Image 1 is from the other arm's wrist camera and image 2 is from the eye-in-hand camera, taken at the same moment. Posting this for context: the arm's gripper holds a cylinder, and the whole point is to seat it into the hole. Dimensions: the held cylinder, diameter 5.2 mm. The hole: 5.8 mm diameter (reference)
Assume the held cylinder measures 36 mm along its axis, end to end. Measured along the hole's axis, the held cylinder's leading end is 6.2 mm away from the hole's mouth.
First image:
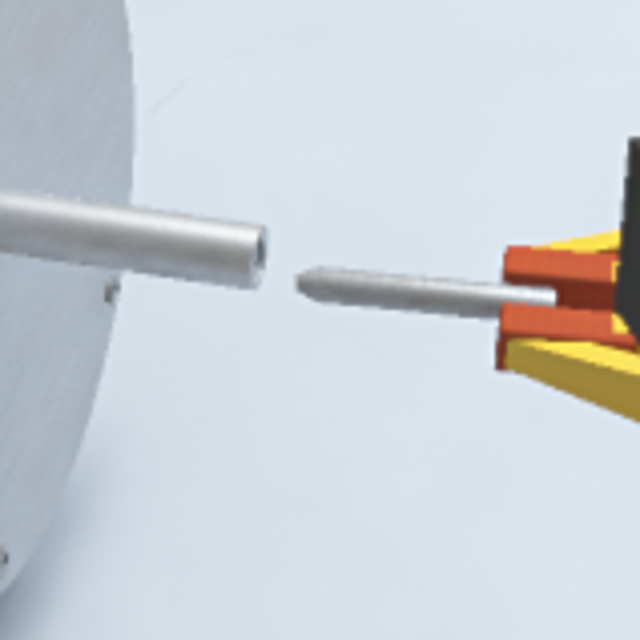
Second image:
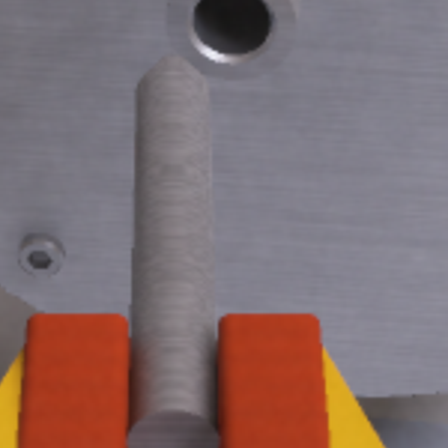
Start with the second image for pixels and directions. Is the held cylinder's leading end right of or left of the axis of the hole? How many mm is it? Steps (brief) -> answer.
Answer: Leading end at (173, 67), hole at (231, 25)
Gap along the axis ≈ 6.2 mm
Pushed straight in, it lands at (182, 22)
Its miss has a component of 47.8 px left
Scale that way ≈ 13.62 px/mm
Offset = 47.8 / 13.62 = 3.5 mm
Answer: Left, 3.5 mm

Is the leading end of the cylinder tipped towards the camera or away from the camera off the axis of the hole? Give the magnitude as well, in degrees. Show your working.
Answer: If it were straight, the cylinder would be seen about 33° from end-on
It's seen about 36° from end-on
Its back end leans 36 - 33 = 3° away from the camera, so its leading end points towards the camera
Answer: Towards, 3°

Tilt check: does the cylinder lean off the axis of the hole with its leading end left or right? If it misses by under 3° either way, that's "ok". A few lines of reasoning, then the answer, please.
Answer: Leading end at (173, 67)
30 mm back along its center line: (173, 368)
If it were straight, that would be at (113, 346)
The difference has a component of 62.6 px right
At about 17.19 px/mm, that's 62.6 / 17.19 = 3.6 mm
Its back end leans asin(3.6 / 30) = 7° that way, so its leading end points left
Answer: Left

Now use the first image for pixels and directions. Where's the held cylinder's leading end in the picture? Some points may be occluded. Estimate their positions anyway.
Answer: (296, 282)

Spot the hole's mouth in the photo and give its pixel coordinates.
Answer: (259, 257)

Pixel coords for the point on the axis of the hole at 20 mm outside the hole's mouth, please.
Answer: (397, 278)

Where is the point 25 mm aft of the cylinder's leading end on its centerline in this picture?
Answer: (474, 299)

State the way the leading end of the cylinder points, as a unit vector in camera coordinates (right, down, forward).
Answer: [-0.98, -0.10, 0.17]

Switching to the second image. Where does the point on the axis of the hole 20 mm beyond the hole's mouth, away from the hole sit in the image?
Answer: (203, 185)

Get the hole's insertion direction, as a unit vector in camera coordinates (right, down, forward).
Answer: [0.11, -0.59, 0.80]

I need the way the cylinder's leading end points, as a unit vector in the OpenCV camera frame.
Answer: [0.00, -0.63, 0.77]

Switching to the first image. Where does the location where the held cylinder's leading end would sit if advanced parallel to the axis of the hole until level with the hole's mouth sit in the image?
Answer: (253, 275)

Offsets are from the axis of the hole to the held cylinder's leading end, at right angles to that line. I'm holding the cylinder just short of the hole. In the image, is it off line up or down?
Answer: down

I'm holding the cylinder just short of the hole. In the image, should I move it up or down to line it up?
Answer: up

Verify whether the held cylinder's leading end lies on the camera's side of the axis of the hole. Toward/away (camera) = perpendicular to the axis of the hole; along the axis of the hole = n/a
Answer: Yes

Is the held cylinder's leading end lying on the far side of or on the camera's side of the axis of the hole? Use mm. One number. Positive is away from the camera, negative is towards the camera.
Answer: -2.4
